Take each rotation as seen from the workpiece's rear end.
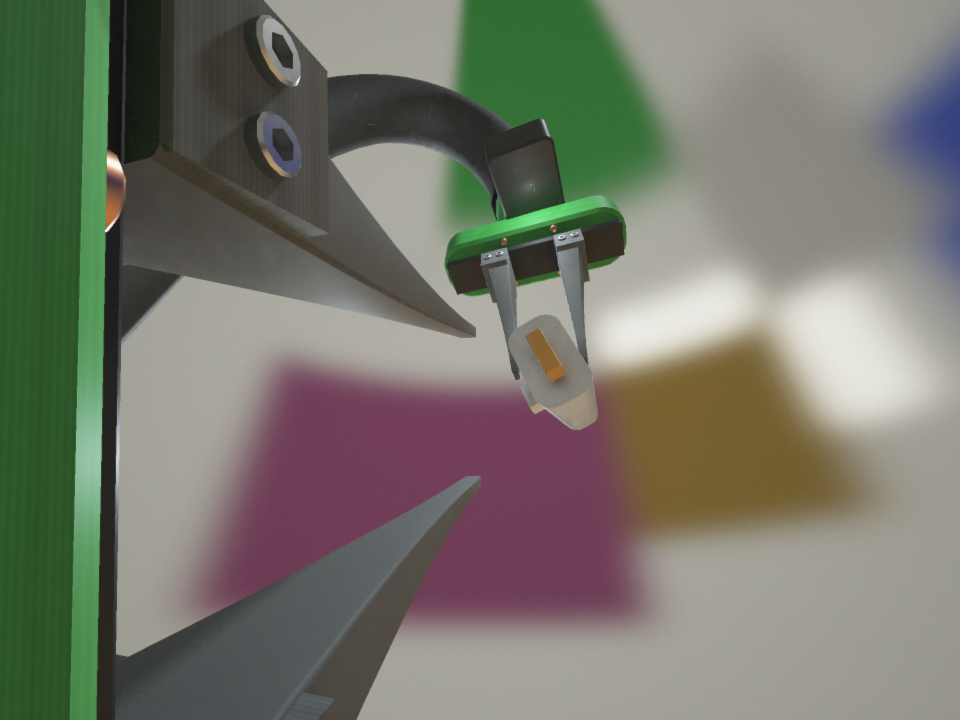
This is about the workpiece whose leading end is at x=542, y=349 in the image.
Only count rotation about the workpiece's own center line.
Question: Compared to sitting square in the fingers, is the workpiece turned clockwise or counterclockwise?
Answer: Clockwise
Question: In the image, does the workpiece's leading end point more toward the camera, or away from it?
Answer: Toward
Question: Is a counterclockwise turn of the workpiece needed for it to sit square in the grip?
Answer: Yes
